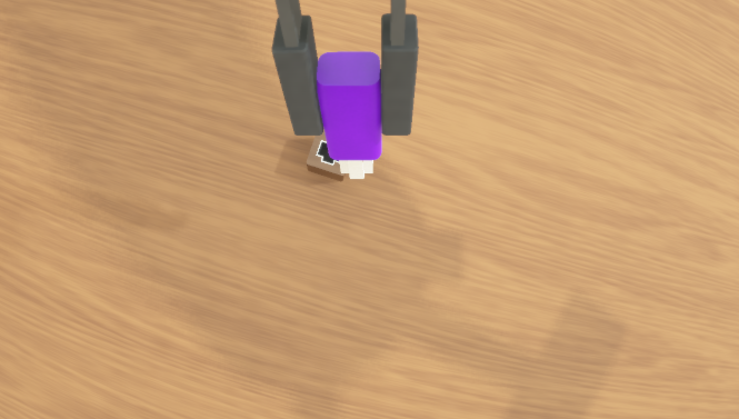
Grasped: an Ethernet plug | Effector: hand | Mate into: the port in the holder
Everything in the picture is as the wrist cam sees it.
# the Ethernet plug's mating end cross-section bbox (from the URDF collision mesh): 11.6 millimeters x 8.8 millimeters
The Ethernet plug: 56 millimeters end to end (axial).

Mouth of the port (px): [331, 151]
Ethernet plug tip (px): [357, 165]
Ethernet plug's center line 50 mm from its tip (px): [349, 82]
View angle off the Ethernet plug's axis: 28°
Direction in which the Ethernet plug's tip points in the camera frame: [0.00, 0.46, 0.89]
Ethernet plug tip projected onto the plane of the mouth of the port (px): [347, 193]

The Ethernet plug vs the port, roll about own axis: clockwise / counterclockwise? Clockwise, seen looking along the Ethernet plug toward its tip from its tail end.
Counterclockwise

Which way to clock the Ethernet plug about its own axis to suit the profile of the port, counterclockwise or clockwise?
Clockwise

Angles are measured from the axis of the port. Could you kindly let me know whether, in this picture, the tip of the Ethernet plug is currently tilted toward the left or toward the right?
The tip is tilted toward the right.

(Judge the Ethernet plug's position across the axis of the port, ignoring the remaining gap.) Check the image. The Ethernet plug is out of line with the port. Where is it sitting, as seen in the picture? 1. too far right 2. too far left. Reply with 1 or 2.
1

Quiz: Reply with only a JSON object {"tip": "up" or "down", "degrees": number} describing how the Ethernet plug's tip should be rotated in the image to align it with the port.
{"tip": "up", "degrees": 17}

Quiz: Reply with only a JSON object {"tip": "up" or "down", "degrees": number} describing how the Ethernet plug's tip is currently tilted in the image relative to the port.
{"tip": "down", "degrees": 17}

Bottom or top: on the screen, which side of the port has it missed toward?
bottom

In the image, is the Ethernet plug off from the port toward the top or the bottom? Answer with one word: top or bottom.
bottom
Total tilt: 18°
